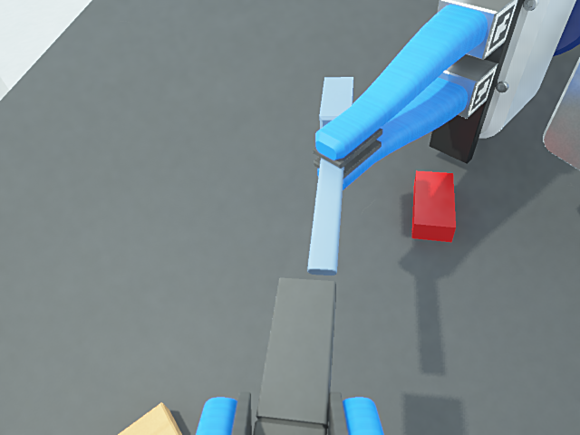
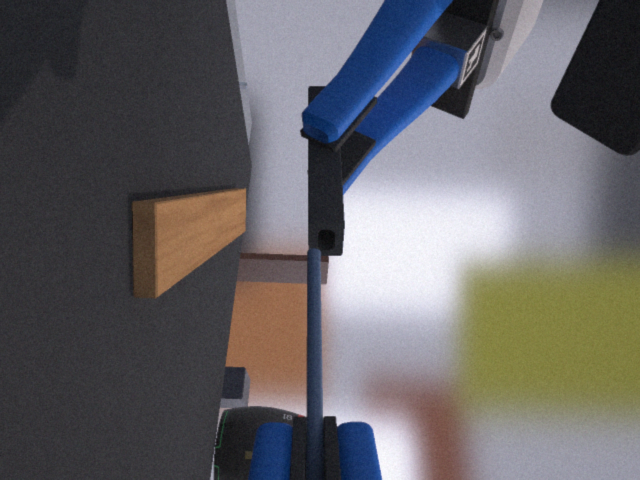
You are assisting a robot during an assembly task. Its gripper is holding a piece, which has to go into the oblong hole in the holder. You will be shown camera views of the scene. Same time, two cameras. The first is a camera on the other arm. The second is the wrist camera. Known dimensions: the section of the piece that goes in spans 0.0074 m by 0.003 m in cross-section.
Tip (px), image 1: (322, 272)
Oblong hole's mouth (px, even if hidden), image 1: (308, 289)
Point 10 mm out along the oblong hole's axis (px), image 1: (312, 254)
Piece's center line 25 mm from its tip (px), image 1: (328, 198)
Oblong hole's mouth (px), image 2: (325, 240)
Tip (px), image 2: (313, 257)
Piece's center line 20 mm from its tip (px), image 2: (314, 338)
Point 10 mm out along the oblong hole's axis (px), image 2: (326, 275)
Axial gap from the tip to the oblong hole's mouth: 6.7 mm
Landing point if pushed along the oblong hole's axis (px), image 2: (313, 234)
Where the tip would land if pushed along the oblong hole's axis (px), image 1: (319, 296)

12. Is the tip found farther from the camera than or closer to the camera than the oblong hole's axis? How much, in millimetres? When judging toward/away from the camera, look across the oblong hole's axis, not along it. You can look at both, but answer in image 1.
2.7 mm farther

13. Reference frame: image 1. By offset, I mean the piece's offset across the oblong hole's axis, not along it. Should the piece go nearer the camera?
Yes

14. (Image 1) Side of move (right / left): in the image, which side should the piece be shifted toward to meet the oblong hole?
Left

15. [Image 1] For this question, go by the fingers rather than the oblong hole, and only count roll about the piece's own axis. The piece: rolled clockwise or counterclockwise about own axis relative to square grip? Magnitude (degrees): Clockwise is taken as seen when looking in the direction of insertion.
0°
